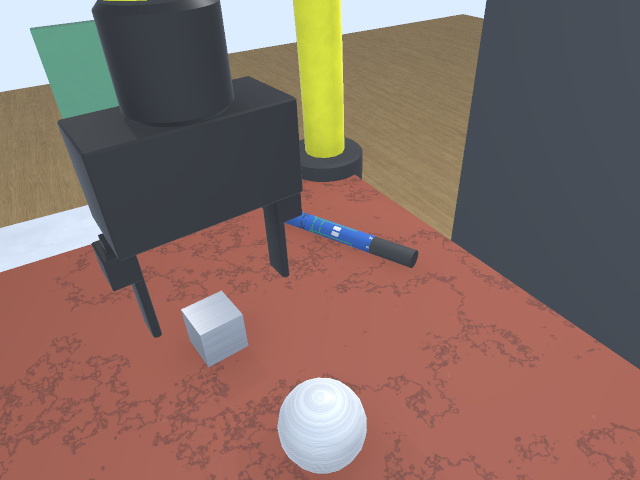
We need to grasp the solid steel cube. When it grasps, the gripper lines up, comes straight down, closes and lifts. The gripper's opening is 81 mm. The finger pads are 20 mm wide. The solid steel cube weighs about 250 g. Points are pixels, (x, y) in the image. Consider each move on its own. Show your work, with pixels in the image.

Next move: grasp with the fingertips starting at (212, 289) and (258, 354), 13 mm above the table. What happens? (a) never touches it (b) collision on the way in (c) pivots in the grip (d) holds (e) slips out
Way in: clear.
The fingers overlap it by 18 mm from their tips.
Width at the pads: 31 mm
Once gripped, the pads press on it head-on.
Weight: about 250 g
Center of mass: (215, 327), 13 mm horizontally from the middle of where it's gripped
The pads can hold that.
Answer: d

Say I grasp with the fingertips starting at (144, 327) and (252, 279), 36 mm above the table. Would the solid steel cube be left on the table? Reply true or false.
Way in: clear.
Between the pads: nothing. They close 4 mm short of it.
Answer: true
